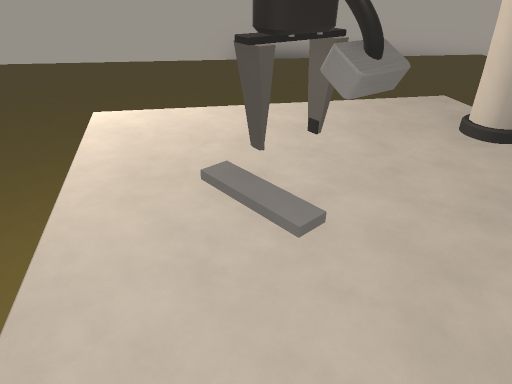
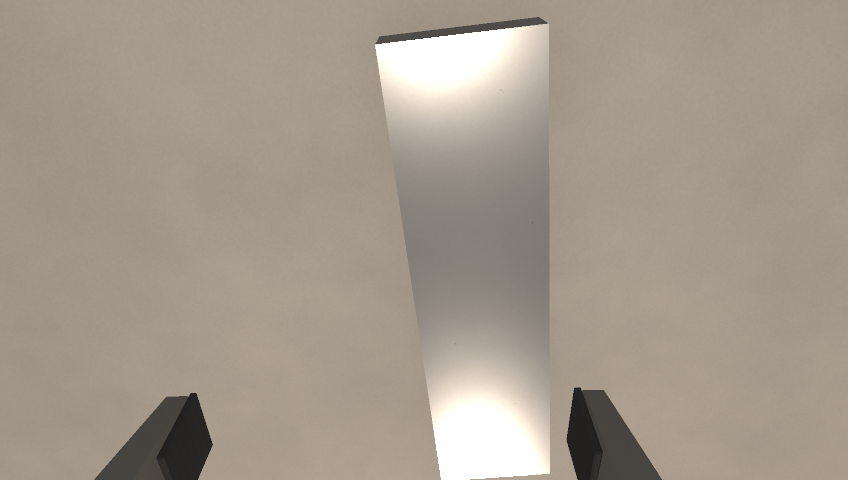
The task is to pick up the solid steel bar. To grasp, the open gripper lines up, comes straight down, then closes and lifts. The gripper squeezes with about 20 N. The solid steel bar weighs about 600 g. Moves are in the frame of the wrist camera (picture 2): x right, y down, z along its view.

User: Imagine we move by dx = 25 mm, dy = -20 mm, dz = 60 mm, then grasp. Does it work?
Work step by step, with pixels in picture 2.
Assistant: Open fingertips: (366, 289) and (598, 285)
Their height above the table: 6 mm
Way in: clear.
The fingers overlap it by 7 mm from their tips.
Width at the pads: 40 mm
Once gripped, the pads press on it about 5° from head-on.
Weight: about 600 g
Center of mass: (480, 295), 3 mm horizontally from the middle of where it's gripped
The pads can hold that.
Answer: Yes

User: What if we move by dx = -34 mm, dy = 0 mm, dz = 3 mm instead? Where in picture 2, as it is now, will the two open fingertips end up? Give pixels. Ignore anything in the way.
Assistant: (43, 413) and (394, 408)

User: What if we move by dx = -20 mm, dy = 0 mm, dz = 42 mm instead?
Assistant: (194, 367) and (454, 363)

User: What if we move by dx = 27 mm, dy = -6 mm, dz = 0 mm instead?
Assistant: (345, 386) and (711, 380)

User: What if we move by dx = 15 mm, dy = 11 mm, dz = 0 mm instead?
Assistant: (279, 474) and (644, 470)
